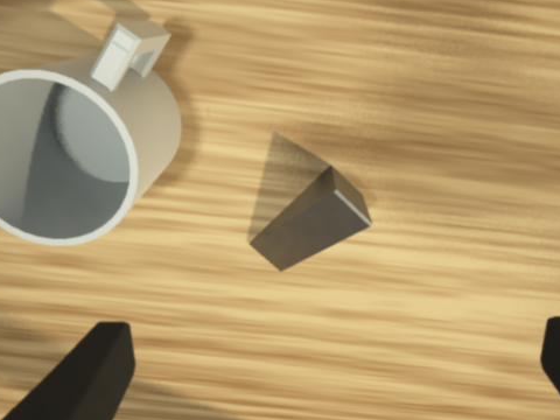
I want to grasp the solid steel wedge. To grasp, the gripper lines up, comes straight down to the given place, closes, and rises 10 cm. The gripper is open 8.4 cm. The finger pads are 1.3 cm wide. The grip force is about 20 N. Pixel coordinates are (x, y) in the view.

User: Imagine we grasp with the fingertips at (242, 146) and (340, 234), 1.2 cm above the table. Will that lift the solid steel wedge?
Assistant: Yes.
